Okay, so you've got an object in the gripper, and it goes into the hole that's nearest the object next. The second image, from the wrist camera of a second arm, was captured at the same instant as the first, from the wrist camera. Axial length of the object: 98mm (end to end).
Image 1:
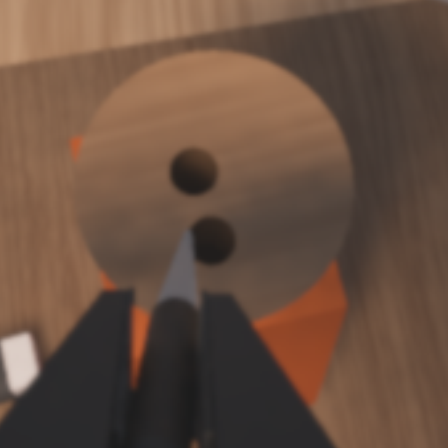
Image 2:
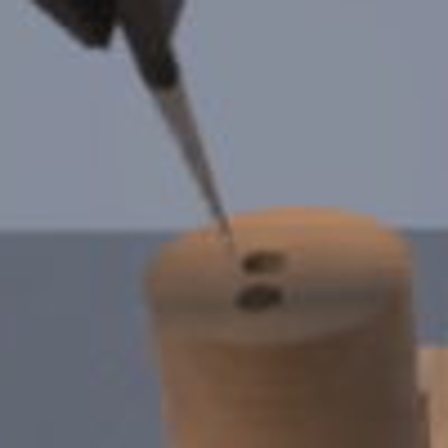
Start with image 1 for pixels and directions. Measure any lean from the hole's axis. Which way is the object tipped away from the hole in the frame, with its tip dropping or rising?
rising
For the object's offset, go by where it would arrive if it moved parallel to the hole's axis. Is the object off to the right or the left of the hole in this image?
The left
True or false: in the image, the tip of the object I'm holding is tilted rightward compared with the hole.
True
